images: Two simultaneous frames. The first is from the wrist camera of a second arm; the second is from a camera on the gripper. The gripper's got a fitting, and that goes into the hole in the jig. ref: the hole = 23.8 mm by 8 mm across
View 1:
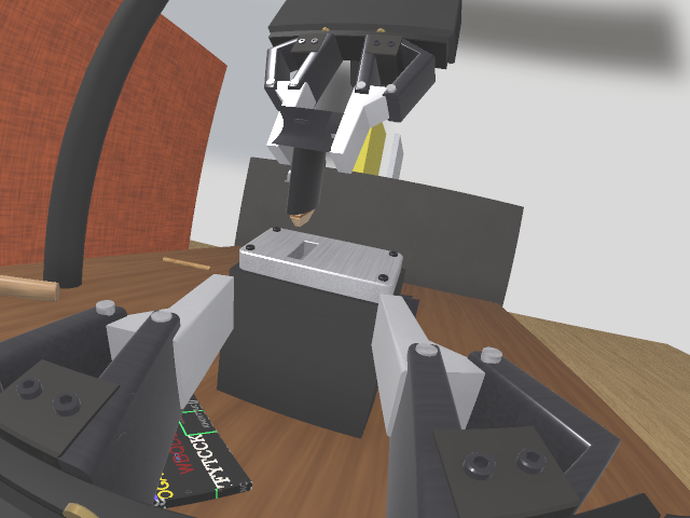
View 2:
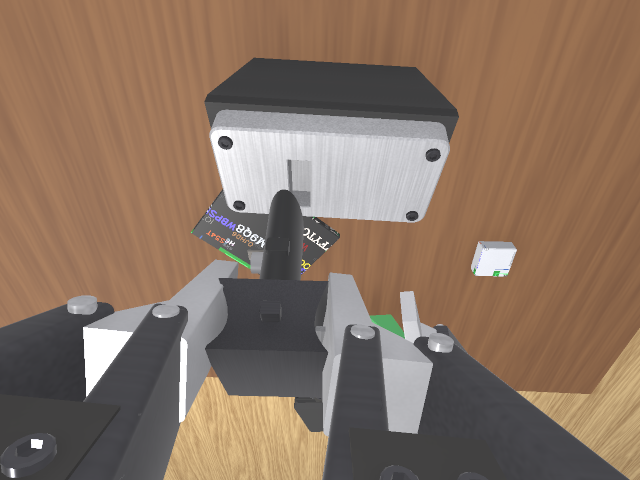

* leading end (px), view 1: x=301, y=223
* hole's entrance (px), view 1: x=303, y=249
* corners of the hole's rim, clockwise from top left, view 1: x=286, y=256, x=304, y=240, x=318, y=243, x=301, y=259
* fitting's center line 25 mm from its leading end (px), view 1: x=307, y=176
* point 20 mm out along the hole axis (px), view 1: x=305, y=213
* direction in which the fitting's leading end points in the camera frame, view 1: [-0.15, 0.91, 0.39]
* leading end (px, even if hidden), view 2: x=288, y=208
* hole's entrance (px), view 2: x=299, y=185
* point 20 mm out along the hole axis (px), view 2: x=294, y=226
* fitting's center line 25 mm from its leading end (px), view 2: x=282, y=266
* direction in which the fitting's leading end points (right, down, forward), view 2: [0.01, -0.78, 0.63]
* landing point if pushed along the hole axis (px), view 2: x=292, y=181
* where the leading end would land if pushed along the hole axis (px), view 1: x=300, y=247

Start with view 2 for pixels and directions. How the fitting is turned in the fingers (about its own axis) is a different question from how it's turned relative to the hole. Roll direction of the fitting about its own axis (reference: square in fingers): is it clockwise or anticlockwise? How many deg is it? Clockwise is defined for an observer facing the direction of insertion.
anticlockwise, 4°

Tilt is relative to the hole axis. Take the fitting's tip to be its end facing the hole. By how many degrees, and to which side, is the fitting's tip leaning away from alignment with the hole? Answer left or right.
2 degrees, left

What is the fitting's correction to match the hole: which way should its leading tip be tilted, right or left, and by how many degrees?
Right, 2 degrees

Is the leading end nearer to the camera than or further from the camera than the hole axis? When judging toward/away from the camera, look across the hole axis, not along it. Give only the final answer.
nearer

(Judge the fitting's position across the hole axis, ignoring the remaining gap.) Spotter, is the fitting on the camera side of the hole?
Yes

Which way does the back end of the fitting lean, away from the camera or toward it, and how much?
Toward the camera, 2 degrees.

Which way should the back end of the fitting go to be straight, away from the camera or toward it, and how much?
Away from the camera, 2 degrees.

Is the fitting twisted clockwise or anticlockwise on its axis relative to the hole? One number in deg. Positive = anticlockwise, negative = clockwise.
0

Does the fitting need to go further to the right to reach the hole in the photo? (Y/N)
Y

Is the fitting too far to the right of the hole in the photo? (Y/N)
N
